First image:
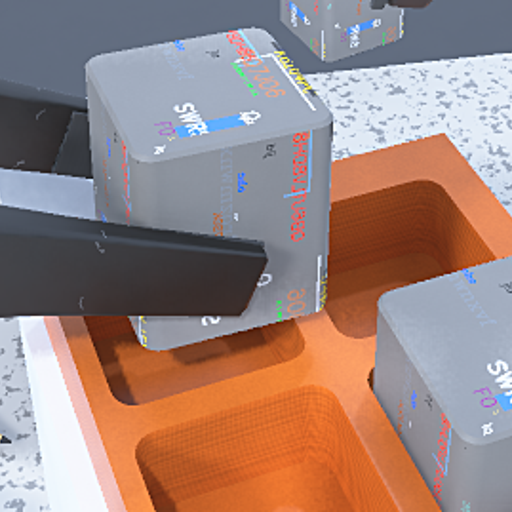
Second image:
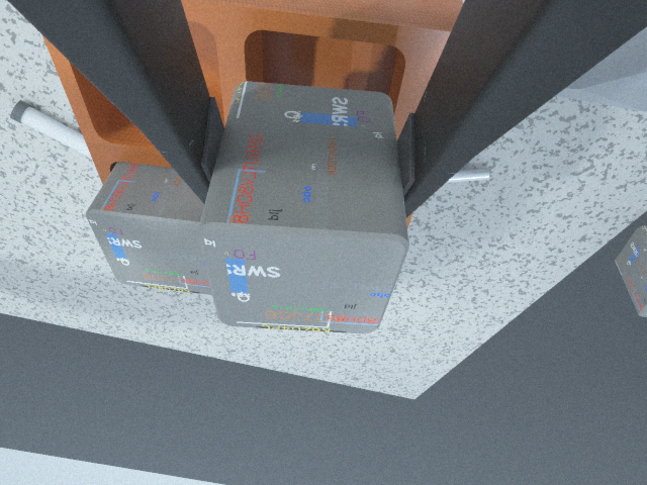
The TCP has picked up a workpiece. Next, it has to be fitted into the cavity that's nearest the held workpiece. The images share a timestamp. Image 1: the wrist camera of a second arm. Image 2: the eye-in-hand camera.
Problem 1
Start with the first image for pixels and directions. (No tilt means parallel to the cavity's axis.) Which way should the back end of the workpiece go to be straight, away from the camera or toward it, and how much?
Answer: Toward the camera, 4.7 degrees.

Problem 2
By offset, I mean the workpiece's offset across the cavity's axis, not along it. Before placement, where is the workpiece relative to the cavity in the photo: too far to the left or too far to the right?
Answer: It's too far to the right.

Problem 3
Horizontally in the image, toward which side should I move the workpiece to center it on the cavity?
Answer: The left.
